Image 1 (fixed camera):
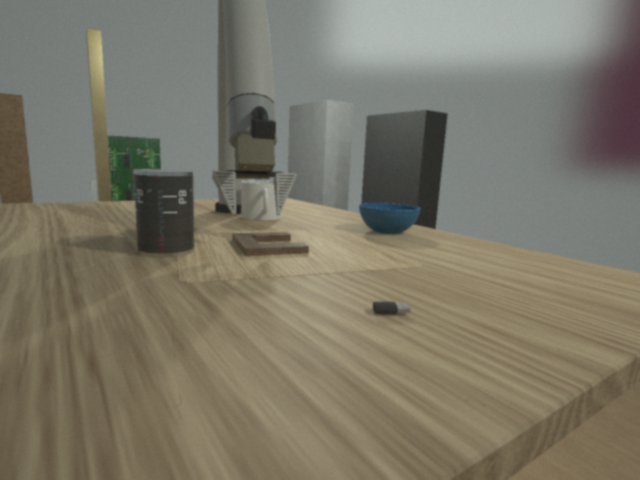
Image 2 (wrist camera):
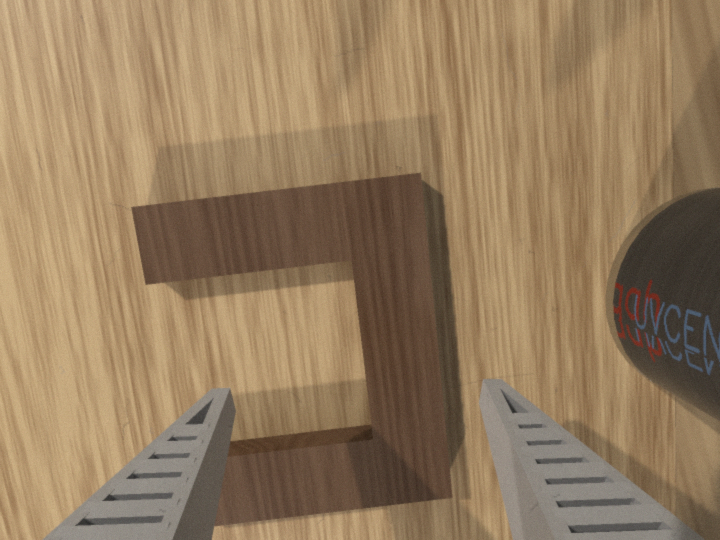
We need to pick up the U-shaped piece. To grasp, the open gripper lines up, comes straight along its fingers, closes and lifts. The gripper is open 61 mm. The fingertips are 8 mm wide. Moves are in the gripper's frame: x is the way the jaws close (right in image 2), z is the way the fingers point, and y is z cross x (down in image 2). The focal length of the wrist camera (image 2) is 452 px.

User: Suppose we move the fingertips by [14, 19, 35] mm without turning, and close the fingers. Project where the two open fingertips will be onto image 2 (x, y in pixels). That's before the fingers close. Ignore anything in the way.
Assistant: [306, 354] and [487, 348]

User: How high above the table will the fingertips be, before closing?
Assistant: 9 mm

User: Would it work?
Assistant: Yes
